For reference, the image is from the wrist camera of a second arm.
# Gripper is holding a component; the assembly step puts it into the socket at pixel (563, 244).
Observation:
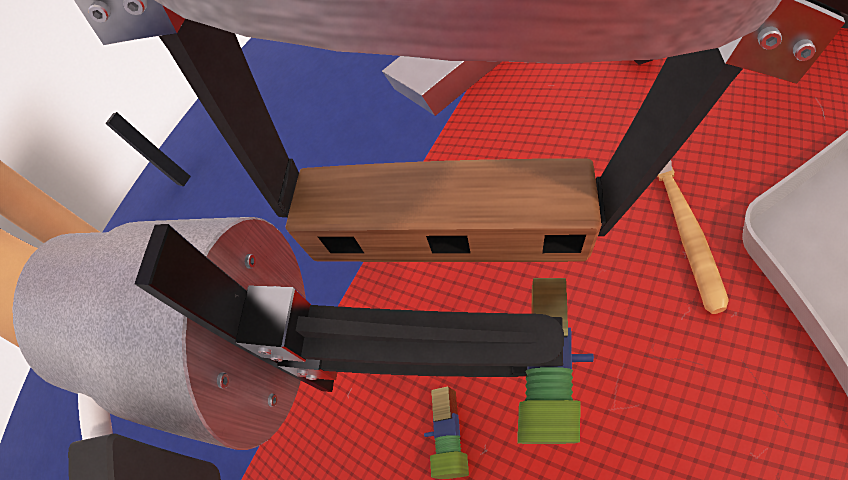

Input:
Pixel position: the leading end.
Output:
(548, 283)
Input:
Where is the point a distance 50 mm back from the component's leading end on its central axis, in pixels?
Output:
(547, 442)
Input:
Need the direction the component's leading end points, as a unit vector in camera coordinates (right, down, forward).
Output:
[0.08, -0.89, 0.45]
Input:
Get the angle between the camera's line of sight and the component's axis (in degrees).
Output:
69°
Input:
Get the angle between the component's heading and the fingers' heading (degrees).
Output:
90°
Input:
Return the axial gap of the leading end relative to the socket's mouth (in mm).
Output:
1 mm
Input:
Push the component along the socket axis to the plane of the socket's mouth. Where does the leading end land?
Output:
(548, 281)
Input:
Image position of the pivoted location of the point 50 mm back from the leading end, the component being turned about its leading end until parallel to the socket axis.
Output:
(547, 442)
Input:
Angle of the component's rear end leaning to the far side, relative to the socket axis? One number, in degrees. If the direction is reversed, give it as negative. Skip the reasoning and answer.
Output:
0
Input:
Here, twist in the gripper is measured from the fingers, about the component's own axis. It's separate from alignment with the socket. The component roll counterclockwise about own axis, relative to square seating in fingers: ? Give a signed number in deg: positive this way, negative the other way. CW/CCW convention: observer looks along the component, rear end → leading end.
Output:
0
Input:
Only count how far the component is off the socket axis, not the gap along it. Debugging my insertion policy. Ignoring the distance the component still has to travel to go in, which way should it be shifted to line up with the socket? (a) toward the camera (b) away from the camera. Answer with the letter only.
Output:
a
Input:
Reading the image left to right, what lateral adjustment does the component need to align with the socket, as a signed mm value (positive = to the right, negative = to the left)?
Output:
+5 mm
